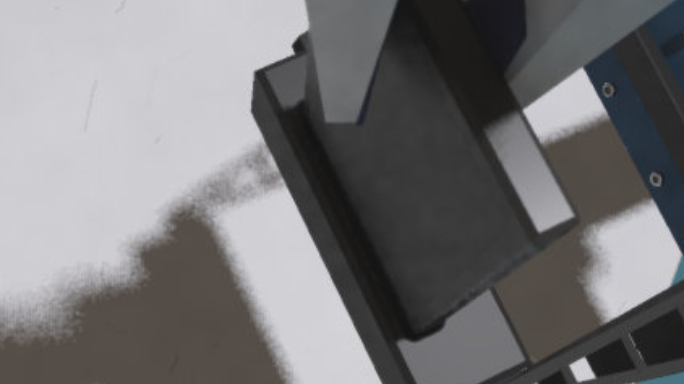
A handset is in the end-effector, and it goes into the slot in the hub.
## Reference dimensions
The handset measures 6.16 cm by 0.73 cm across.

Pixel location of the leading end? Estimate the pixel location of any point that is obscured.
(371, 214)
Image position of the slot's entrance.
(368, 214)
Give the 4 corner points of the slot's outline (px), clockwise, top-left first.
(292, 105), (330, 89), (446, 325), (409, 343)
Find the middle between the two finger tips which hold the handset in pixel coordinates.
(412, 70)
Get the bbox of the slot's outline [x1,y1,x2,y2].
[292, 89, 446, 343]
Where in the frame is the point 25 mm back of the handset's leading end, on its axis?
(382, 185)
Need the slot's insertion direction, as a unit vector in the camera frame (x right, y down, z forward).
[-0.07, 0.15, 0.99]
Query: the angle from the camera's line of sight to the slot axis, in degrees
16
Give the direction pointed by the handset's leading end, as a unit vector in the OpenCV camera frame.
[0.00, 0.17, 0.99]
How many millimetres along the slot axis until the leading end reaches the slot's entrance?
2.2 mm
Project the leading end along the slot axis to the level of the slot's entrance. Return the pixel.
(369, 216)
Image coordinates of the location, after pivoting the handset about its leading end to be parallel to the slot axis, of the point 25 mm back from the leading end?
(390, 187)
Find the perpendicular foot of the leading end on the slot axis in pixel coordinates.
(370, 212)
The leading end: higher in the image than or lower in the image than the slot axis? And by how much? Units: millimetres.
0.5 mm lower
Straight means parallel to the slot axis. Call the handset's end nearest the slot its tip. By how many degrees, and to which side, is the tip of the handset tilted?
4° to the right
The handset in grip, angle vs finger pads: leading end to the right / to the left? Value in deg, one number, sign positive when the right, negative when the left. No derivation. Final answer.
0
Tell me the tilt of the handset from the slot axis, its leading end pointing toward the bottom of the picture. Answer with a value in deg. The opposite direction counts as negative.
1
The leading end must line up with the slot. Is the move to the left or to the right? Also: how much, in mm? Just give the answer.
0.2 mm left
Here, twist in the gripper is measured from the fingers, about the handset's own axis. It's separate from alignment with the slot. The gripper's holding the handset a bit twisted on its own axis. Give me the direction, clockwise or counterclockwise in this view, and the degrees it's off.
Counterclockwise, 25°
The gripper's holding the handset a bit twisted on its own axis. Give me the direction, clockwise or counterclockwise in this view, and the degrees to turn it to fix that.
Clockwise, 25°
